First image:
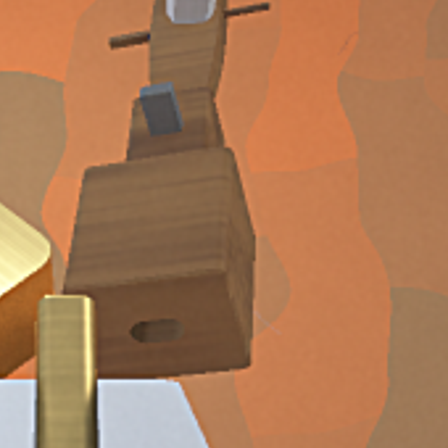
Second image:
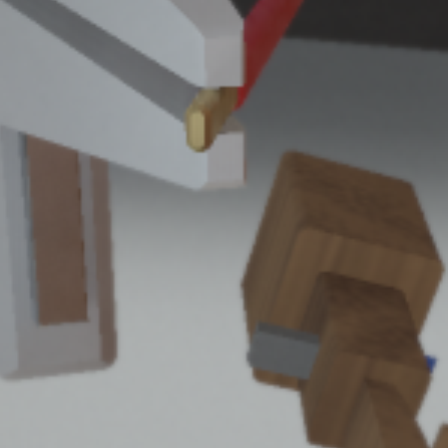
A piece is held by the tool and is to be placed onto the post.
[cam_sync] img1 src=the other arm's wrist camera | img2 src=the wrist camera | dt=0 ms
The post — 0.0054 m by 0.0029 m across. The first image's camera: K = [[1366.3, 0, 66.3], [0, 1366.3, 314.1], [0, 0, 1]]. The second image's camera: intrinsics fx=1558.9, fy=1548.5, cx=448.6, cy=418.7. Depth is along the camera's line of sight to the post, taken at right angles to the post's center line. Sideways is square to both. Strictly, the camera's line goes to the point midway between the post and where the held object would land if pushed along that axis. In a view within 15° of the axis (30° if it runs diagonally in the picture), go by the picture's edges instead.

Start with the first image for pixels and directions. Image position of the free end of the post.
(65, 299)
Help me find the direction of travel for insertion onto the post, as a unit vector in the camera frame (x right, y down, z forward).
[0.01, 0.82, -0.57]
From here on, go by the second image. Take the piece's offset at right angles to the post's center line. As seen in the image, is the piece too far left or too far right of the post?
Too far right
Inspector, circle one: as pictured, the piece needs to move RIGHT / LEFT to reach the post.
Left
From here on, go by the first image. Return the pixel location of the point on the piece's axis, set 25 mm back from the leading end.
(173, 179)
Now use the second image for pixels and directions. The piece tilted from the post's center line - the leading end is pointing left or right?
Left
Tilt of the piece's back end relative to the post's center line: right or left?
Right
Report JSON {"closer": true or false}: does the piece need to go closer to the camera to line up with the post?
{"closer": true}
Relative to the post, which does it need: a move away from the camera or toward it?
toward
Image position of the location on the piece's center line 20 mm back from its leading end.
(347, 322)
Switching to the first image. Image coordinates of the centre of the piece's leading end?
(157, 331)
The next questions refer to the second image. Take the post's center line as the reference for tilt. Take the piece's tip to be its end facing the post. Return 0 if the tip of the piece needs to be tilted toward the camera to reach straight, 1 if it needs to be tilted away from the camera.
1
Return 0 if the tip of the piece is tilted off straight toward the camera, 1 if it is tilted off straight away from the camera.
0
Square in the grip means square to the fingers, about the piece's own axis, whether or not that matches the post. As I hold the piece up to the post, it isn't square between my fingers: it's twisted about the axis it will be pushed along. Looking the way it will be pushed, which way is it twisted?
Clockwise
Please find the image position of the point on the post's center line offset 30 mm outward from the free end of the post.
(147, 207)
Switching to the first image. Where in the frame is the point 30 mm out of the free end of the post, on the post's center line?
(64, 65)
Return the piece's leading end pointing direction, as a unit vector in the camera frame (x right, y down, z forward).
[-0.12, 0.70, -0.71]
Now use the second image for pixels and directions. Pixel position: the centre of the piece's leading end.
(326, 236)
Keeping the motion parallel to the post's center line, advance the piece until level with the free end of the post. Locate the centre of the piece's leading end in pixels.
(330, 219)
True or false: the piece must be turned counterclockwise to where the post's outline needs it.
True
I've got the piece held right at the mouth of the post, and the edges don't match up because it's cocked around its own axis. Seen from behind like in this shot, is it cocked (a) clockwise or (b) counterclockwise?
a
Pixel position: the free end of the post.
(197, 129)
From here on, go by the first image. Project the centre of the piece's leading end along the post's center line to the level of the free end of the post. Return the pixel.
(160, 382)
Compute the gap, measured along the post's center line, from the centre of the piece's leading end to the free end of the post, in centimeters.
0.6
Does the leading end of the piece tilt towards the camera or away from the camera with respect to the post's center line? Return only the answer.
Towards
